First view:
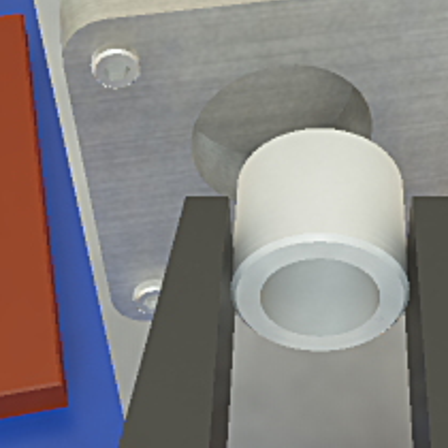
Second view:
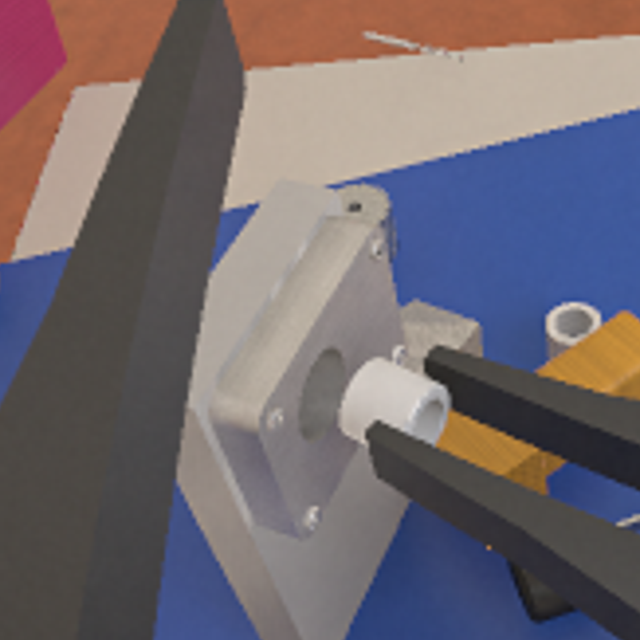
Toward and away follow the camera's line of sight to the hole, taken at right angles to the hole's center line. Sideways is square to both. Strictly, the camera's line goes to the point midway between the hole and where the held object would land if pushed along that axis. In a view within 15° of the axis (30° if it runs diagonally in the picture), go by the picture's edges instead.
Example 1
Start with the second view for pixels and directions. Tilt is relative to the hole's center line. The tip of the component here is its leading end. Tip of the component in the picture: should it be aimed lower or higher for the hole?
lower

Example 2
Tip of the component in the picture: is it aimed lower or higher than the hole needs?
higher

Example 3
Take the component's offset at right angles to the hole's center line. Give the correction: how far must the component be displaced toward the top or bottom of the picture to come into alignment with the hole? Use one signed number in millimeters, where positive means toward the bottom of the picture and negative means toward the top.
+2 mm

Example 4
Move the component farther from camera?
No

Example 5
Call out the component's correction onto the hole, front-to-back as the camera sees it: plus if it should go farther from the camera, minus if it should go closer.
-2 mm

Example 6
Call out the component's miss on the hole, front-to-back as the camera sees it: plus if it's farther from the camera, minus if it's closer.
+2 mm

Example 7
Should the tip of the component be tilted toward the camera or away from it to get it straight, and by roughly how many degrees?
Toward the camera, 5.2°
